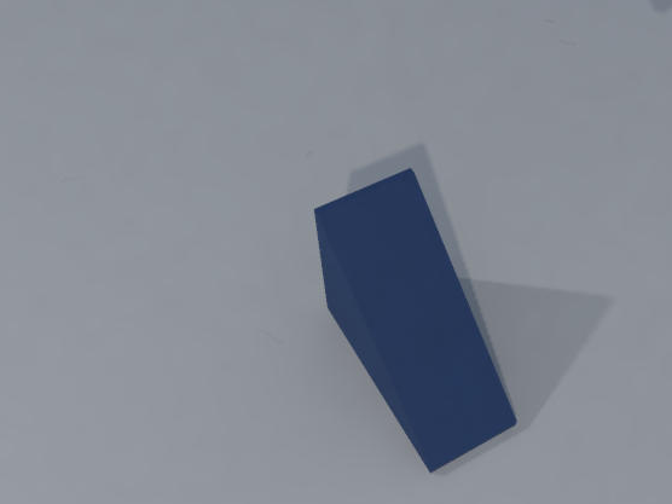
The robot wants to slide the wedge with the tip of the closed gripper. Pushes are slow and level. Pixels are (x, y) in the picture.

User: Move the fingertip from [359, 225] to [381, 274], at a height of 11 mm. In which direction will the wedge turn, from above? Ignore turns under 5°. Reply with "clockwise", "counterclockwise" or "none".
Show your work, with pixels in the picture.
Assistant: In the picture, it goes mostly down.
The center of mass is at [402, 312]. Projected to the push's height, it's at [402, 322].
The push's line passes through the center of mass.
Pushing down, through the center of mass, slides it with almost no turn.
Answer: none
